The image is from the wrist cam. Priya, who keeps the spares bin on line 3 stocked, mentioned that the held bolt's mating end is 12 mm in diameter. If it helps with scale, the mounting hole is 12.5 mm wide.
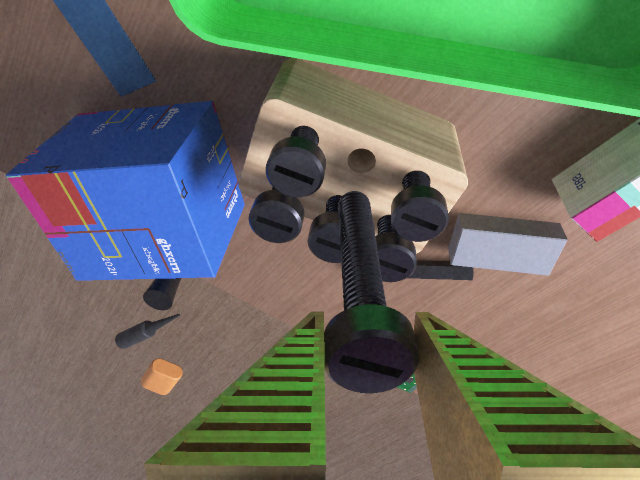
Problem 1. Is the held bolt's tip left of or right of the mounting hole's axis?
Left
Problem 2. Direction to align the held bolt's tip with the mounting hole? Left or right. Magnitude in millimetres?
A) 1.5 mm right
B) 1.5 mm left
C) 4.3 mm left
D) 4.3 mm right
A
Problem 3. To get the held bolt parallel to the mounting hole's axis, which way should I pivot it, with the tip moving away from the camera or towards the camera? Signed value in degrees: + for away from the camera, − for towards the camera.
-5
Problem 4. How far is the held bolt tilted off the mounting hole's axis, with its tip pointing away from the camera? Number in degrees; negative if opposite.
+5
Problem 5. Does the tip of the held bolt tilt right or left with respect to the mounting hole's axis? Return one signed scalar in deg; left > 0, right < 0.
+6
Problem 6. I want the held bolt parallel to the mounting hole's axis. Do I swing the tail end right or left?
Left
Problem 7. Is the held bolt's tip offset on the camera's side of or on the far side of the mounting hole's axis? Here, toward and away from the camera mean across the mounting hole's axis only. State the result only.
Camera's side
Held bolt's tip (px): (353, 204)
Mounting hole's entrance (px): (361, 161)
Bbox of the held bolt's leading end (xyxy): [338, 190, 369, 217]
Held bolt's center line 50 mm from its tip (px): (363, 295)
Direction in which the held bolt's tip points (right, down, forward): [0.01, -0.58, 0.82]
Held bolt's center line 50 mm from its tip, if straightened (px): (344, 305)
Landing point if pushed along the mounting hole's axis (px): (358, 152)
